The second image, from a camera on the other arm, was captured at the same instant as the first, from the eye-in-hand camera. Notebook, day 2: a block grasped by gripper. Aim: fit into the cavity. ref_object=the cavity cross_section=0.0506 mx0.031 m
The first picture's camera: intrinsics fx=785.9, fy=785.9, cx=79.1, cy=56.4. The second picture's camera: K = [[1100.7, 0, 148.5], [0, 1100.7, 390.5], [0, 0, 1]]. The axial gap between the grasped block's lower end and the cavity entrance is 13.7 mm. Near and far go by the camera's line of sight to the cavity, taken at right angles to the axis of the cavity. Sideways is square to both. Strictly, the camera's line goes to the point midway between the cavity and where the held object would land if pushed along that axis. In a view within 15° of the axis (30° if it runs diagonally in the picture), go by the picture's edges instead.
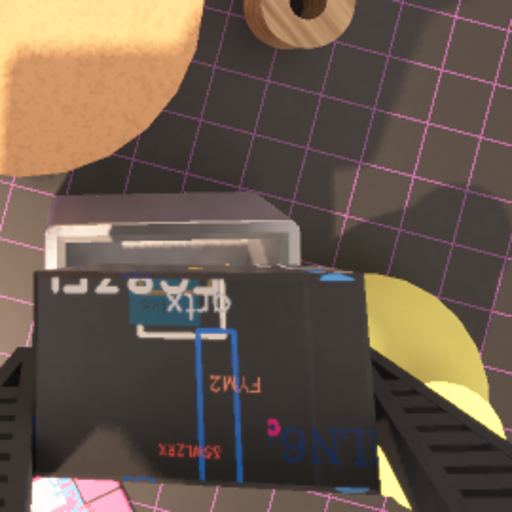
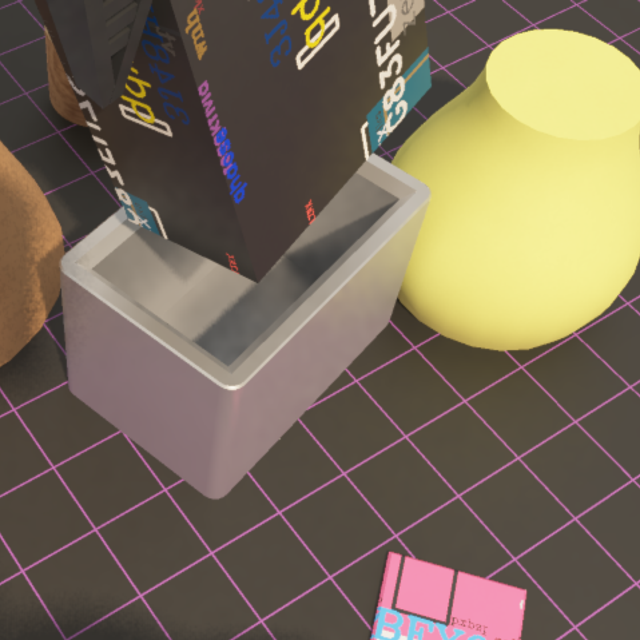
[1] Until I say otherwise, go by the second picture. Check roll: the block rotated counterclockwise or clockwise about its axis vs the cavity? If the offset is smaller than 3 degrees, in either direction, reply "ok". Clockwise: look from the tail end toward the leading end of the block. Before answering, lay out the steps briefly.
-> Across its leading end, its midline runs from (195, 250) to (359, 71)
Matched to the cavity, that would run from (195, 250) to (359, 71)
So it's rolled about 0°
=> ok

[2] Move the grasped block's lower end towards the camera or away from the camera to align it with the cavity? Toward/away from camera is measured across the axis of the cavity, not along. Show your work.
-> The second picture: leading end at (280, 157), cavity at (250, 225)
The first picture: leading end at (204, 332), cavity at (174, 308)
Let g be the gap along the axis, d the offset away from the second picture's camera, and s the offset to the right in the second picture
s ≈ 3.2 mm
In the second picture it looks 12.0 mm out along the axis: 0.67 g + 0.75 d - 0.01 s = 12.0
In the first picture it looks 4.4 mm across the axis (right is positive): 0.98 d + 0.19 s = 4.4
Solving: g = 13.6 mm, d = 3.9 mm
=> towards

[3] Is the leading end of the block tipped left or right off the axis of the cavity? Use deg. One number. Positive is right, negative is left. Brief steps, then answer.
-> Leading end at (280, 157)
30 mm back along its center line: (244, 14)
If it were straight, that would be at (304, 11)
The difference has a component of 58.9 px left
At about 6.77 px/mm, that's 58.9 / 6.77 = 8.7 mm
Its tail end leans asin(8.7 / 30) = 17° that way, so its leading end points right
=> 17
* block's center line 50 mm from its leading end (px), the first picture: (198, 364)
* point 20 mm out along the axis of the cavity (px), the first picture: (185, 339)
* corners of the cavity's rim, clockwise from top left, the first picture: (65, 244), (280, 240), (282, 372), (67, 377)
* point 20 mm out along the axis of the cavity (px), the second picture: (262, 144)
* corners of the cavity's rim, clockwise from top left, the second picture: (91, 261), (268, 111), (402, 191), (229, 359)
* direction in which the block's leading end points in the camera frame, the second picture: [0.27, 0.54, 0.79]
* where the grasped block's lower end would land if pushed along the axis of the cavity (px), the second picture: (271, 212)
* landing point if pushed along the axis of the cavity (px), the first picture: (195, 311)

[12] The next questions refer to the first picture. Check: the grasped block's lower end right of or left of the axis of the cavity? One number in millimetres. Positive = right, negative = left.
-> 4.3

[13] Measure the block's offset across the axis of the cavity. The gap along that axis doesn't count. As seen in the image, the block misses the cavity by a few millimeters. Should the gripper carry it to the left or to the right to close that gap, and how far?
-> To the left, 4.3 mm

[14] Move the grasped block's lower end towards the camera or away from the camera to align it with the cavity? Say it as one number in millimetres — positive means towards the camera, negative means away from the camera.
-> 2.6

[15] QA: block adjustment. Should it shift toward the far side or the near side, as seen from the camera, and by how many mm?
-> Near side, 2.6 mm

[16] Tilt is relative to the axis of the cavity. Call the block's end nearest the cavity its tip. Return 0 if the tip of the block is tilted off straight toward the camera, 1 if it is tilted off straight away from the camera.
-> 1
